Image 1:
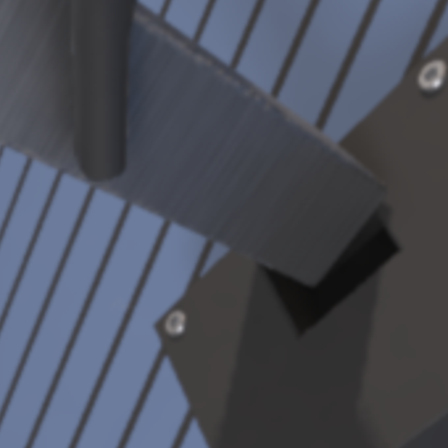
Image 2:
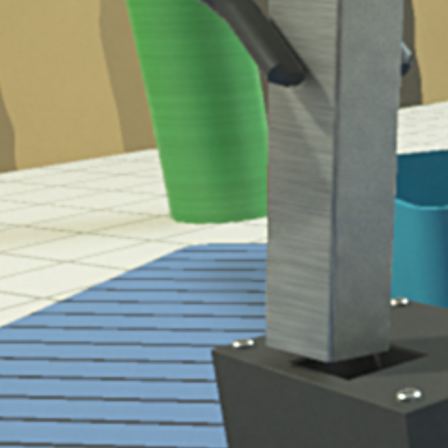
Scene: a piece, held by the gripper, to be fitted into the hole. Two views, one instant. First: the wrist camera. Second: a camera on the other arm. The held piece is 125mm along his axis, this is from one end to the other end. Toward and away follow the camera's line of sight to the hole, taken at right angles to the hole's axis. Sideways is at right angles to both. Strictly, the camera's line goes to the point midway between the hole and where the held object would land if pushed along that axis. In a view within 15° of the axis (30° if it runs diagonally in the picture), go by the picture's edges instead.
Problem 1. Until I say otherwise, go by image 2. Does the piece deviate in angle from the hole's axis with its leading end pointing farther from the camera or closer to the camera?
closer
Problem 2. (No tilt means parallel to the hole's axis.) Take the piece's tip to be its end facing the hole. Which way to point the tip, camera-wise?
Away from the camera.
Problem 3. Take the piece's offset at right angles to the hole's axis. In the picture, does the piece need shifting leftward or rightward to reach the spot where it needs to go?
It needs shifting rightward.
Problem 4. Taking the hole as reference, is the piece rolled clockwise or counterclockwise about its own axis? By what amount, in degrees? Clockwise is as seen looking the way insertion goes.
counterclockwise, 11°
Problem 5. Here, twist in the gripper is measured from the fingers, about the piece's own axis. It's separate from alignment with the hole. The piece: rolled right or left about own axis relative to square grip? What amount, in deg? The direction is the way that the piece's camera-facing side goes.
right, 11°
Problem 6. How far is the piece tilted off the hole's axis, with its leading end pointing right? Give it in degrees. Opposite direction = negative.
-8
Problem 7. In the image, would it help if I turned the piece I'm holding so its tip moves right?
Yes
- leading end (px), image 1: (315, 208)
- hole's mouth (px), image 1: (322, 251)
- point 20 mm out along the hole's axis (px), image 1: (257, 203)
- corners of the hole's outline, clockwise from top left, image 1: (254, 253), (345, 166), (398, 249), (298, 335)
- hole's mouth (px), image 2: (359, 358)
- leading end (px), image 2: (328, 347)
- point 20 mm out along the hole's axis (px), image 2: (348, 273)
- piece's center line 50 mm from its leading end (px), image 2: (334, 120)
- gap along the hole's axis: 0.34 cm
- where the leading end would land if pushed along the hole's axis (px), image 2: (330, 361)
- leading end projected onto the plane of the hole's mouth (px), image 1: (325, 216)
